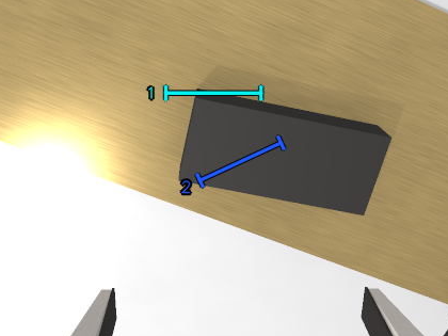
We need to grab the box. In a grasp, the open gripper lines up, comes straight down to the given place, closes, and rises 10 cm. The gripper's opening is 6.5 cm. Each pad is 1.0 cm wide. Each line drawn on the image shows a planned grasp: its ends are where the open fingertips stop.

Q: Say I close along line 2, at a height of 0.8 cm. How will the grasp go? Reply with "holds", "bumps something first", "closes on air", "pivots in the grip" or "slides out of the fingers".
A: bumps something first
